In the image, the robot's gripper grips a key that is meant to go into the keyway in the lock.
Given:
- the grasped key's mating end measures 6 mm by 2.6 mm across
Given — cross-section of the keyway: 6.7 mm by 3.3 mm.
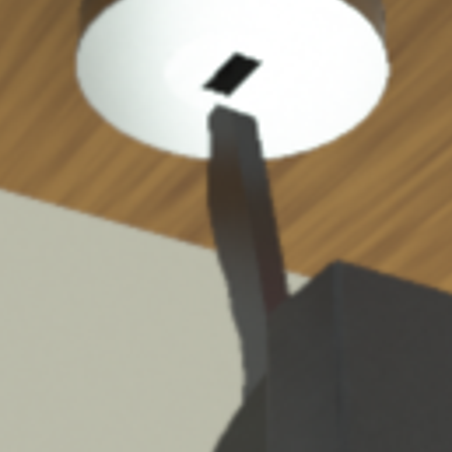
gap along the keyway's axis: 4.2 mm
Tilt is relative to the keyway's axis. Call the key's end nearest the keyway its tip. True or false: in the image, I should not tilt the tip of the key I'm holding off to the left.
True
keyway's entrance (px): (232, 74)
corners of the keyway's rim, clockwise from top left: (234, 48), (266, 60), (230, 98), (198, 87)
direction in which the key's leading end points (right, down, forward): [-0.14, -0.74, 0.66]
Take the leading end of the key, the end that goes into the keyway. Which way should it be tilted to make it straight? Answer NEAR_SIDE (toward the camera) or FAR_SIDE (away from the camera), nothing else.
NEAR_SIDE
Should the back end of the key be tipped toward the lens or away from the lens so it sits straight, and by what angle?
Away from the lens, 14°
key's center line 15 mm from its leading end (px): (244, 233)
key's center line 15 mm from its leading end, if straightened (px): (222, 260)
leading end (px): (224, 112)
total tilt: 15°
